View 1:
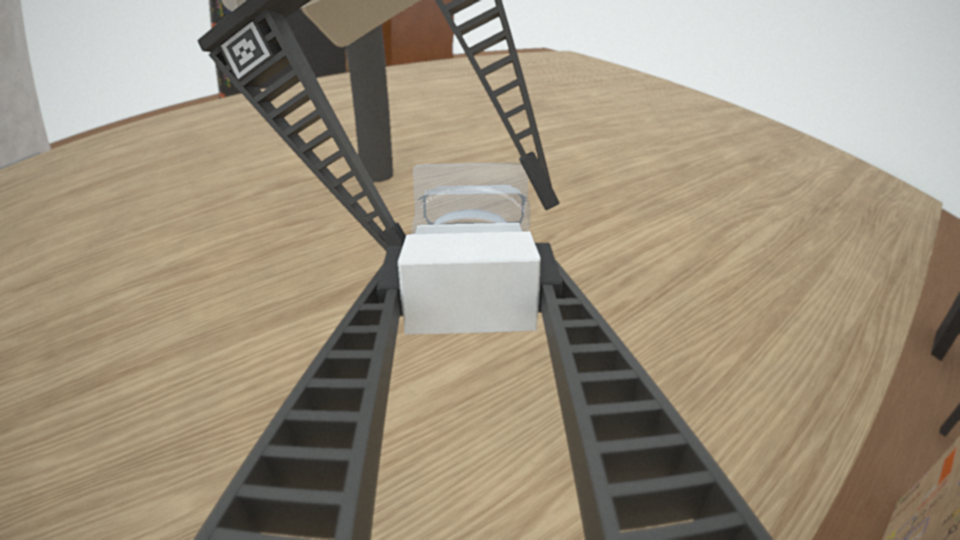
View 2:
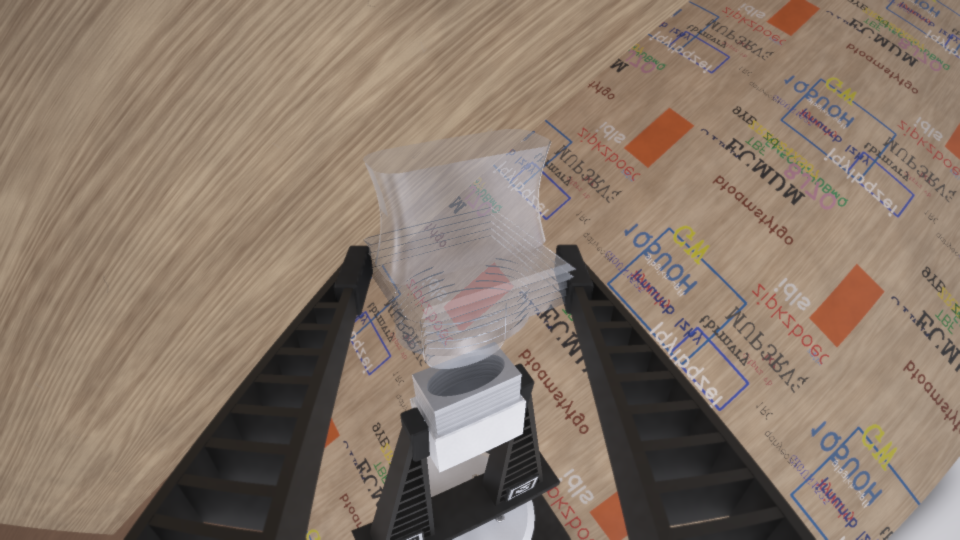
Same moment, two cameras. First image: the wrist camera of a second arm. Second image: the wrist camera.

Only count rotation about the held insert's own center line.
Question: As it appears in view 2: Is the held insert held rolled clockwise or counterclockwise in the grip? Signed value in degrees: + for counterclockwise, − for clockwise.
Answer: 27

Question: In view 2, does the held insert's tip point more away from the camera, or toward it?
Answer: Away

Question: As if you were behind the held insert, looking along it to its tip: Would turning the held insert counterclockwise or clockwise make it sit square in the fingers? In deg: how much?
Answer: Clockwise, 27 degrees

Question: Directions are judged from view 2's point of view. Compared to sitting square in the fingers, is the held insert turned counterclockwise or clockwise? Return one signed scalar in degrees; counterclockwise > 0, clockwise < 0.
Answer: 27

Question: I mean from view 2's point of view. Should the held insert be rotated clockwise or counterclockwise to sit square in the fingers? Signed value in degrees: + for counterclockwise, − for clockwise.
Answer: -27
